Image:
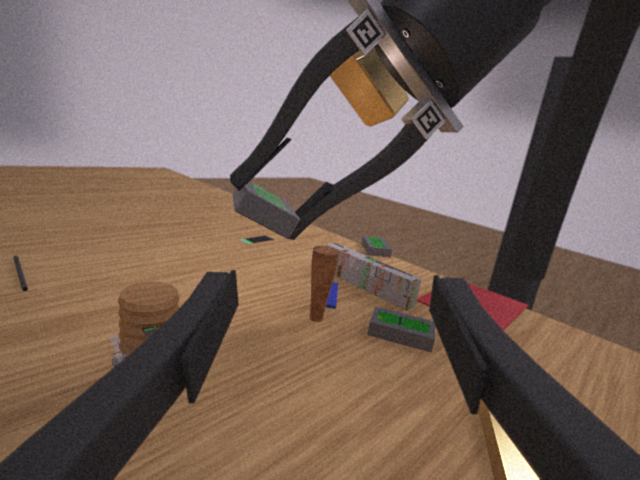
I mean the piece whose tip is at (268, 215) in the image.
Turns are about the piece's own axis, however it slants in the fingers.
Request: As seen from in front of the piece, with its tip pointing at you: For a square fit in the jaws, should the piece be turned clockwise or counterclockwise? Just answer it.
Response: clockwise
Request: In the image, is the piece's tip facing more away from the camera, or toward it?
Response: toward
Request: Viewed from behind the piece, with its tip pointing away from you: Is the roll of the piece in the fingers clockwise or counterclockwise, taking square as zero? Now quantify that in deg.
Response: 16° clockwise
